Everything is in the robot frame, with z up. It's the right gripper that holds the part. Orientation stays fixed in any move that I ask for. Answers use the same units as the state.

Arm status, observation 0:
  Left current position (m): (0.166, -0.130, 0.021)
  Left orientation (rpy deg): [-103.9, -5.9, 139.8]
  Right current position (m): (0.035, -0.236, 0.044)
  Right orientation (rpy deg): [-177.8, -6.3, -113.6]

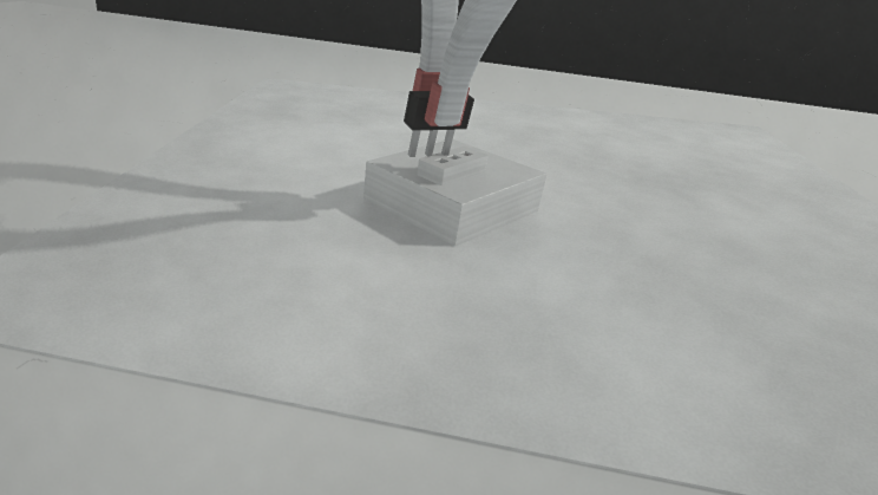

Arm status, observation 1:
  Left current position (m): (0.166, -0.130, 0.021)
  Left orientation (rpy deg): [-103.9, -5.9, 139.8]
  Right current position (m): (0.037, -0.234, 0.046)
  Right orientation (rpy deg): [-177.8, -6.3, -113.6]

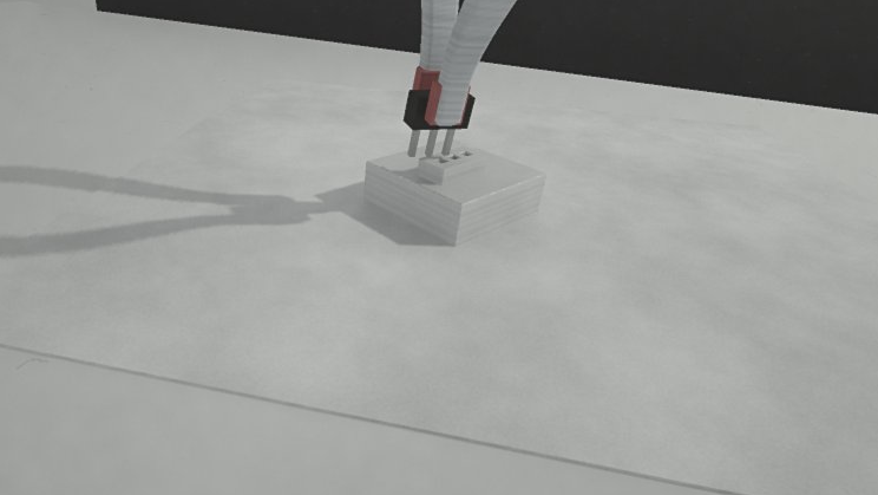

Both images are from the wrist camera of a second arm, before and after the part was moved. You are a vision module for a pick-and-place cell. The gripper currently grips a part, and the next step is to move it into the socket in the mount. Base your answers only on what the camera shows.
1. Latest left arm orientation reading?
[-103.9, -5.9, 139.8]
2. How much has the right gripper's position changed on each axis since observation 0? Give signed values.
(0.002, 0.002, 0.002)
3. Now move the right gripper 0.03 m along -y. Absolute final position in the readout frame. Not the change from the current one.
(0.037, -0.264, 0.046)
